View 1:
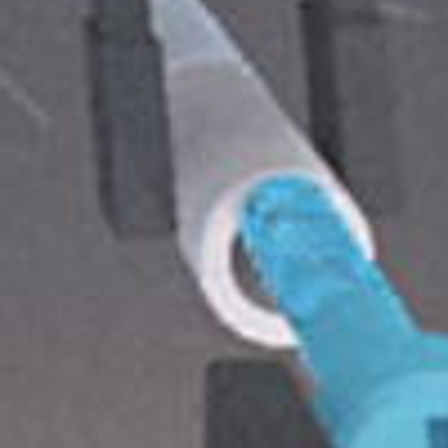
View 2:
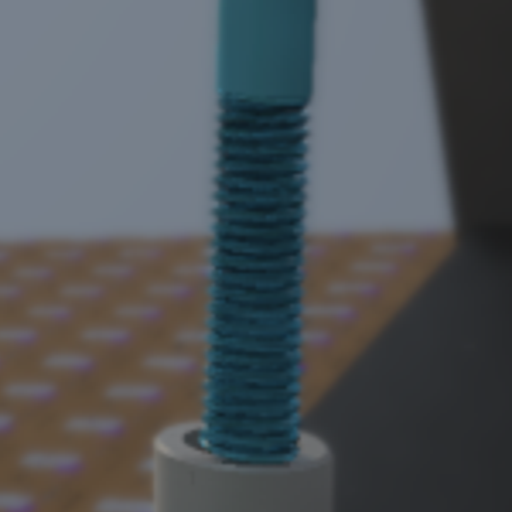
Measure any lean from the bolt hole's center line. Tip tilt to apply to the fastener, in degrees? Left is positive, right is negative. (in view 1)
+3°
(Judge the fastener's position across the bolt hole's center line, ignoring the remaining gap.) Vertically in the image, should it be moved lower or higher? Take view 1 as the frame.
Lower
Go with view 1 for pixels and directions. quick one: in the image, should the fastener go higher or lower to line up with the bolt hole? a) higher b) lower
b
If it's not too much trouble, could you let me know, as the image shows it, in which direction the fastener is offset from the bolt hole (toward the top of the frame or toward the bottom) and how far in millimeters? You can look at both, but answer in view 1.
Toward the top of the frame, 3.3 mm
